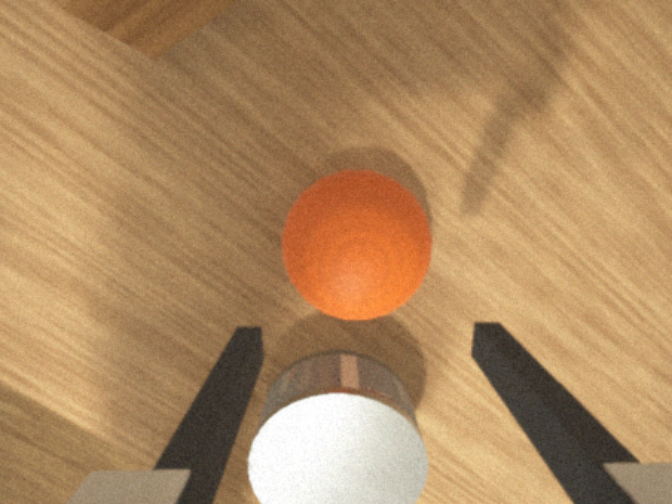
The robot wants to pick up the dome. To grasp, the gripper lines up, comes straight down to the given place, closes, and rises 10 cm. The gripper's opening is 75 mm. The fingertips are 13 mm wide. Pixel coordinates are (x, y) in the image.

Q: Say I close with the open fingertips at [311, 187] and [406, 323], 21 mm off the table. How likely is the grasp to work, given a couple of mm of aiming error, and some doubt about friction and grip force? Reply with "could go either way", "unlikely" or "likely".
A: could go either way
